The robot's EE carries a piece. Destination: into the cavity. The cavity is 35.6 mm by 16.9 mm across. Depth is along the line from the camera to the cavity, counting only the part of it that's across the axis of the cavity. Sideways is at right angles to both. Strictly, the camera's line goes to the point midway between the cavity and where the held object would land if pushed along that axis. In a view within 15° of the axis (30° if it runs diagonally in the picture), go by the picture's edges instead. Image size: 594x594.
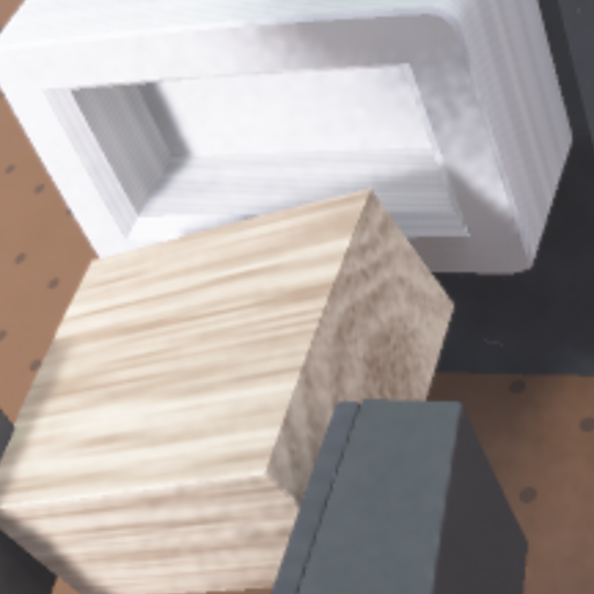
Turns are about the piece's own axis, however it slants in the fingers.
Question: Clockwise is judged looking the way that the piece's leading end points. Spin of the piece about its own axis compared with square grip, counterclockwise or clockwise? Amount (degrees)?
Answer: counterclockwise, 12.8 deg
